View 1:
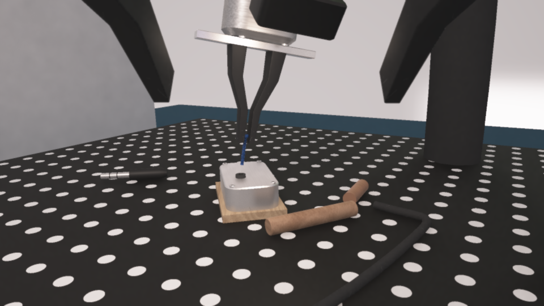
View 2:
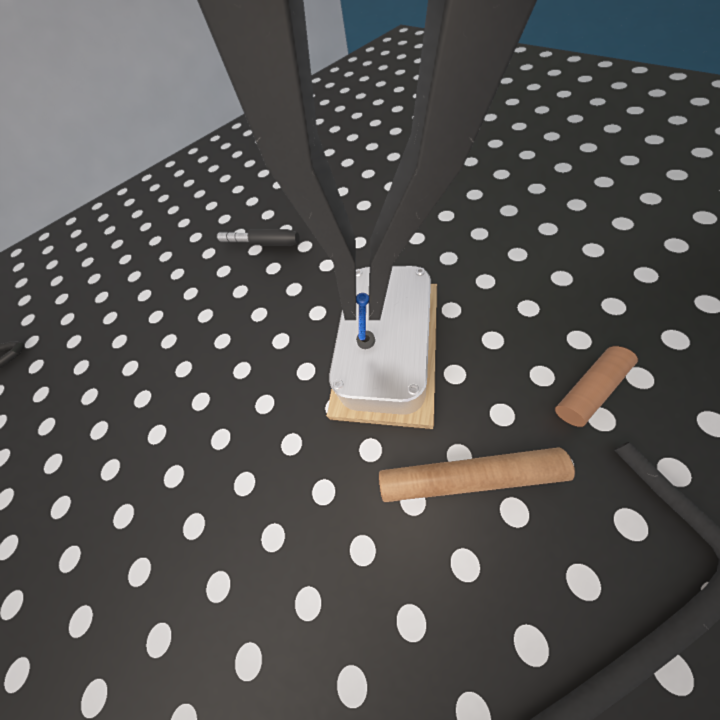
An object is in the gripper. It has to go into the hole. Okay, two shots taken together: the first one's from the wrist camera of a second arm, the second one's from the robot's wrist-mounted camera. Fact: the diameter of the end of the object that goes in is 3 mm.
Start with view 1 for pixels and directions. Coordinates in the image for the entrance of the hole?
[240, 174]

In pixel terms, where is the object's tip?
[241, 164]

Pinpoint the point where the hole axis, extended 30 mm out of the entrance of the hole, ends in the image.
[239, 139]

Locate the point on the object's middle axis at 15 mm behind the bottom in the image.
[244, 147]

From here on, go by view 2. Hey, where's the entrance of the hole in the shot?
[365, 338]

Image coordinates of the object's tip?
[362, 337]

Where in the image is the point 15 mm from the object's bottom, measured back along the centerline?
[362, 315]

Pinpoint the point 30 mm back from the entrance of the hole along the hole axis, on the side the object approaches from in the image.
[353, 296]

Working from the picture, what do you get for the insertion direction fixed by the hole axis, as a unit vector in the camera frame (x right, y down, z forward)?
[0.17, 0.45, 0.88]

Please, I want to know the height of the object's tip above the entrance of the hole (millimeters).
9.8

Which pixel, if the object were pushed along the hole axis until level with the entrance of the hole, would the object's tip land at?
[365, 348]

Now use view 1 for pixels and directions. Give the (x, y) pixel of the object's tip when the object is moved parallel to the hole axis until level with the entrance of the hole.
[242, 176]

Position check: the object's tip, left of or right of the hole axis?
right

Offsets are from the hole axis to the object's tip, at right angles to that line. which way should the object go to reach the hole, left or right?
left

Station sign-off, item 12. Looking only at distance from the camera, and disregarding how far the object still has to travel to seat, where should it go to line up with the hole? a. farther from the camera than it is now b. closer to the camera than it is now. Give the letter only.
a

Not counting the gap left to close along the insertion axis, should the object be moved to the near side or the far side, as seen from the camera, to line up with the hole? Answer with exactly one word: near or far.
far

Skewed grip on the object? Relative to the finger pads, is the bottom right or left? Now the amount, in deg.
0 deg

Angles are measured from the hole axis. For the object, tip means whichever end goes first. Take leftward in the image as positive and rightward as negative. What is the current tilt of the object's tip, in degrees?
9°

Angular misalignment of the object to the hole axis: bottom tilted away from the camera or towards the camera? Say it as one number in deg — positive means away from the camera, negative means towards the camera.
-4
